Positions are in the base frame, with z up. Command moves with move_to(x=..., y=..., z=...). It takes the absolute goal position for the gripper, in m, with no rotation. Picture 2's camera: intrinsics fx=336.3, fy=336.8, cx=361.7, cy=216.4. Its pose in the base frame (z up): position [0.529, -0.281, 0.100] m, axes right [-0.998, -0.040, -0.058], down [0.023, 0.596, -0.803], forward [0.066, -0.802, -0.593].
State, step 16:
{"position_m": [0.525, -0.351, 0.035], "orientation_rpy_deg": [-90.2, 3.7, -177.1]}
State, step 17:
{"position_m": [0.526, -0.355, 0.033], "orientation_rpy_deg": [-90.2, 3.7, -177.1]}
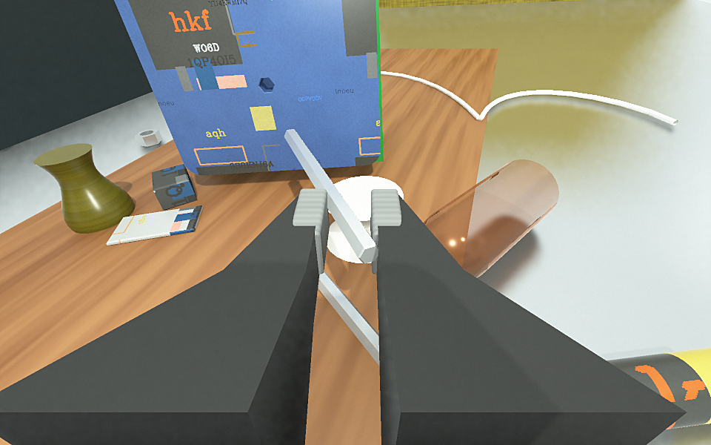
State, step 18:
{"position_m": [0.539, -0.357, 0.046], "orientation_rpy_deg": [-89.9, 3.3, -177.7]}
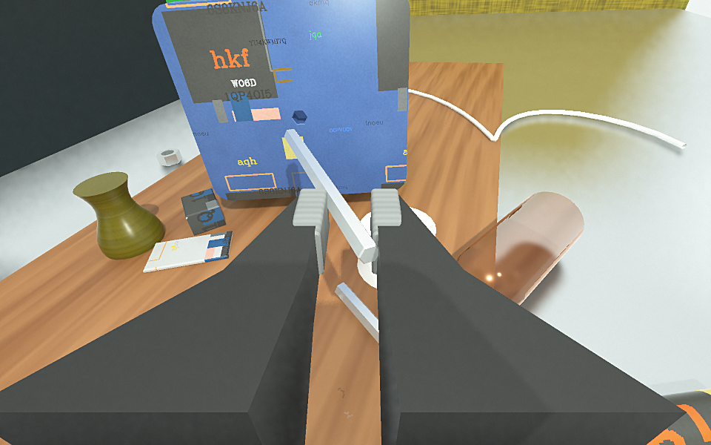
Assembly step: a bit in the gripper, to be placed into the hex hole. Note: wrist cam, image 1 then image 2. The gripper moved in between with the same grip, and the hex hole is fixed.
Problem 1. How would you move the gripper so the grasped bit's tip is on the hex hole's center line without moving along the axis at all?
move_to(x=0.538, y=-0.357, z=0.047)

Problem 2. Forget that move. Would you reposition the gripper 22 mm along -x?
move_to(x=0.517, y=-0.357, z=0.046)
